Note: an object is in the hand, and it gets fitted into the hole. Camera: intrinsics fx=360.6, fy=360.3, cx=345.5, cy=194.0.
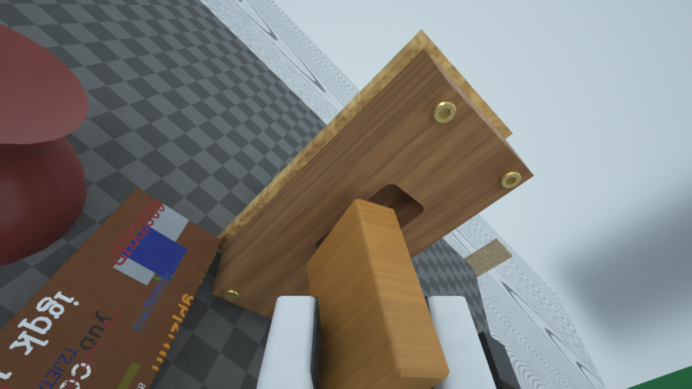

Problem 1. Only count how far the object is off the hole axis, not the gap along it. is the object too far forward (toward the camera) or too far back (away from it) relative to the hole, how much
too far forward, 1.7 mm
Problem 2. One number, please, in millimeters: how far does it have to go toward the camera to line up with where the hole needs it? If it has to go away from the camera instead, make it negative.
-1.7 mm
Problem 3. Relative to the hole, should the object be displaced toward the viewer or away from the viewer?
Away from the viewer
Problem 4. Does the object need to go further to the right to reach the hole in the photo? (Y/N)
Y
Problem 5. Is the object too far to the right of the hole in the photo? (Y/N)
N
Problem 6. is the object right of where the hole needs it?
no
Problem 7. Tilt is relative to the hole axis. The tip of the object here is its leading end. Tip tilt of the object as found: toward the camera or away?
As found, the tip is tilted 5.4° toward the camera.
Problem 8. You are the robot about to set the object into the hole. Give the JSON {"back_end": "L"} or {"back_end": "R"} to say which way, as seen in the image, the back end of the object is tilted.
{"back_end": "R"}
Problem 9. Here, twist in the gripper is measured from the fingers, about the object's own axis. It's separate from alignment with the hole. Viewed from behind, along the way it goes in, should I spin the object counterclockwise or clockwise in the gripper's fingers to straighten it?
counterclockwise
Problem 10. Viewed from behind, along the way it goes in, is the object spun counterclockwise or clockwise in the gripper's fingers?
clockwise
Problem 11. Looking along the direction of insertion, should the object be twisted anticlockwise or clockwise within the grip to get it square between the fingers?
anticlockwise
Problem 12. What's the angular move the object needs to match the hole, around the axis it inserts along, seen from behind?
14.3 degrees clockwise
